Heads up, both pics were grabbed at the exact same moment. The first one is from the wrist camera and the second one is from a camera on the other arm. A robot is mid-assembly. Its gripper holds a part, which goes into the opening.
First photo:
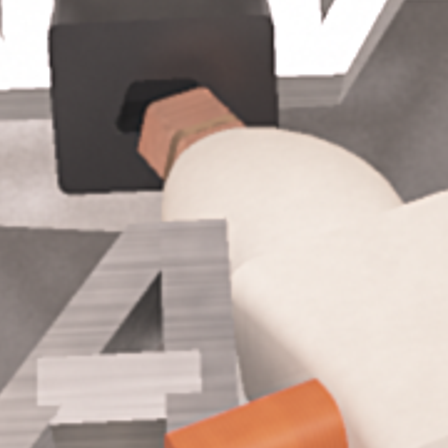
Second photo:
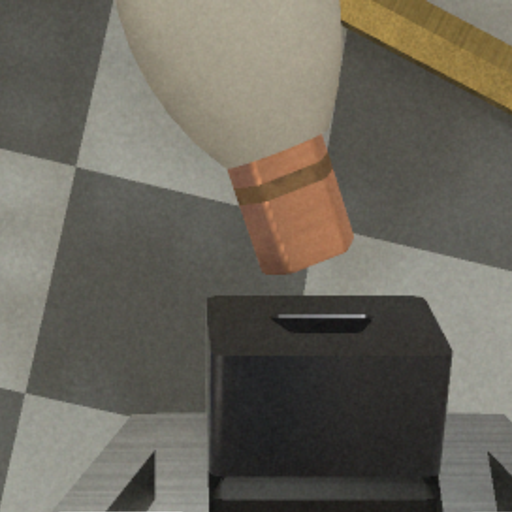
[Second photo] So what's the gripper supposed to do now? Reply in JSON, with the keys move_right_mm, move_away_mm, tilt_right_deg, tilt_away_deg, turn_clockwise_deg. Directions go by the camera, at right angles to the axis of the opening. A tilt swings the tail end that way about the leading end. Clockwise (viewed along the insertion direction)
{"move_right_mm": 0.9, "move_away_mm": 0.8, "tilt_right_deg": 21, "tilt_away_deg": -4, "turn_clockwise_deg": 8}
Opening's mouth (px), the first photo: x=165, y=106
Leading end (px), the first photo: x=179, y=116
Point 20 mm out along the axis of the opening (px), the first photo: x=166, y=215
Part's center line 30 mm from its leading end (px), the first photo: x=394, y=338
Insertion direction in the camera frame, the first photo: [-0.04, -0.41, 0.91]
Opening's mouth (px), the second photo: x=323, y=323
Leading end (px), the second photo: x=313, y=259
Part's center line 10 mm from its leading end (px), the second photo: x=262, y=103
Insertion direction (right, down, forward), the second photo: [0.00, 0.88, 0.47]
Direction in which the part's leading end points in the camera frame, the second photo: [0.34, 0.87, 0.35]
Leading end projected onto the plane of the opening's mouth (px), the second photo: x=309, y=327
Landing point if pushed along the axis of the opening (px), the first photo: x=178, y=95
